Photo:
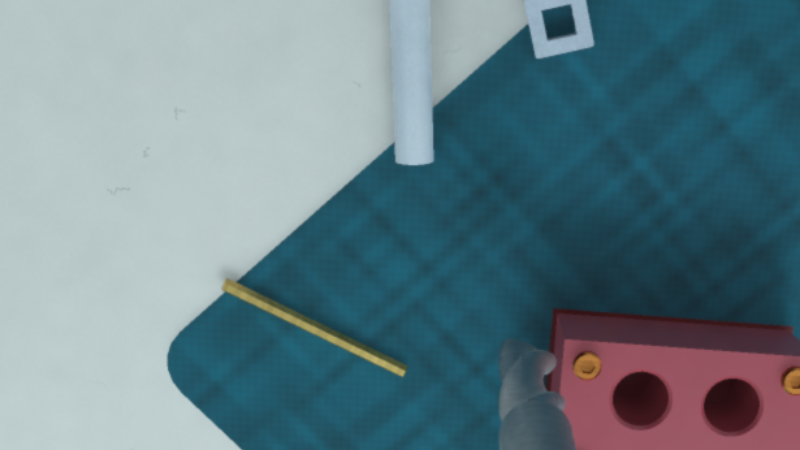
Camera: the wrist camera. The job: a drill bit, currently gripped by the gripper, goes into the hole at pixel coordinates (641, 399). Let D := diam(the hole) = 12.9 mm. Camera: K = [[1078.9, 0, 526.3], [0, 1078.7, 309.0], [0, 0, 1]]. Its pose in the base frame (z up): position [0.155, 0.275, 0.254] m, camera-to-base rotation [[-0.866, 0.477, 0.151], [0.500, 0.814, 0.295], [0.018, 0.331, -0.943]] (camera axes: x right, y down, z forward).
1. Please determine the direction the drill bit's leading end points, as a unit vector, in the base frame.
[0.08, 0.11, -0.99]
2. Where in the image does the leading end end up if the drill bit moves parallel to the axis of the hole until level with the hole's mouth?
(526, 354)
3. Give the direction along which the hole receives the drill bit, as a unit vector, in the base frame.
[0.08, 0.11, -0.99]
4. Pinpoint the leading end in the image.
(526, 356)
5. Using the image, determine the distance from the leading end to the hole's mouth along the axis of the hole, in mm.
2.0 mm
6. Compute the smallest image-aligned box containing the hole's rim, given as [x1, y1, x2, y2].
[612, 372, 669, 426]
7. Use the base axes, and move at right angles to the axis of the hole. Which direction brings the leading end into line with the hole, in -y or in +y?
+y
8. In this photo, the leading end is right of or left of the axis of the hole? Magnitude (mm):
left, 21.7 mm
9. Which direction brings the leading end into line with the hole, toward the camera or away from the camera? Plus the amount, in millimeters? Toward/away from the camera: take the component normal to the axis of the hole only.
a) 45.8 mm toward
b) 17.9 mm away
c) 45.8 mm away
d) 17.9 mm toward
b
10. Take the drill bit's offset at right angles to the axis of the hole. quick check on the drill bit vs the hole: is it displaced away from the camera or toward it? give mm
toward the camera, 17.9 mm
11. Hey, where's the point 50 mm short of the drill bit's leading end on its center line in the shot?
(534, 425)
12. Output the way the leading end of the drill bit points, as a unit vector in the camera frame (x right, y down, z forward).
[-0.03, -0.20, 0.98]
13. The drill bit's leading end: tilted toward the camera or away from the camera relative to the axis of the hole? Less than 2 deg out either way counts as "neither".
neither
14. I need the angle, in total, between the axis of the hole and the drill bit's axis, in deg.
0 deg
